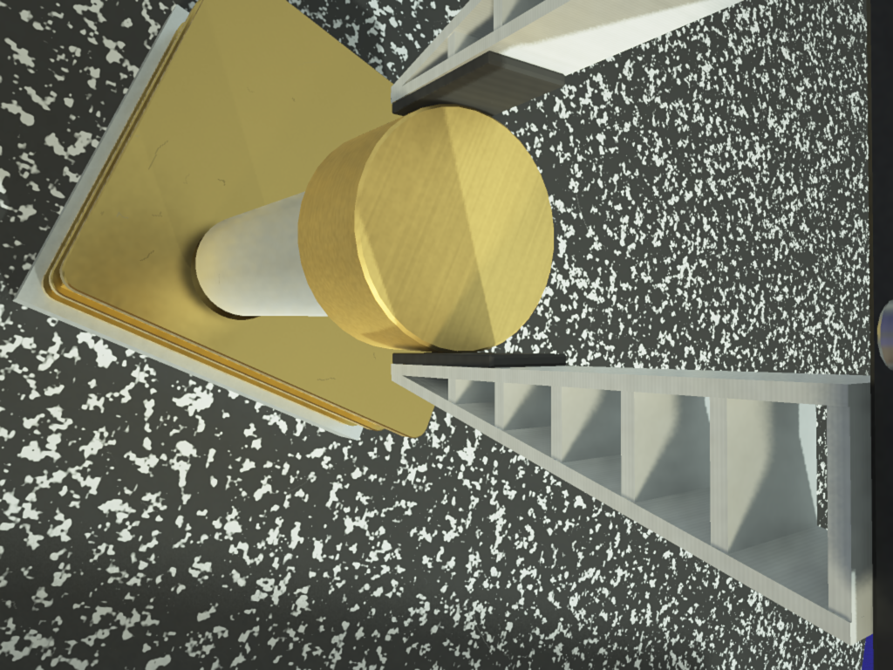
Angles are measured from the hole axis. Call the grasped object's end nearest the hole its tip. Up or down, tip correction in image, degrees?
Down 2°
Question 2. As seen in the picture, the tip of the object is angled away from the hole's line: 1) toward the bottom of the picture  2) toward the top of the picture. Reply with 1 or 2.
2
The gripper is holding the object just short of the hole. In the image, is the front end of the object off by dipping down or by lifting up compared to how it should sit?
up
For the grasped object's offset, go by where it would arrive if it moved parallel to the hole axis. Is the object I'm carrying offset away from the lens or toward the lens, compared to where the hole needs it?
It's offset toward the lens.
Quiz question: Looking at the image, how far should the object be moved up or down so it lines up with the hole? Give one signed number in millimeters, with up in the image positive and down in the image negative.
-1.0 mm
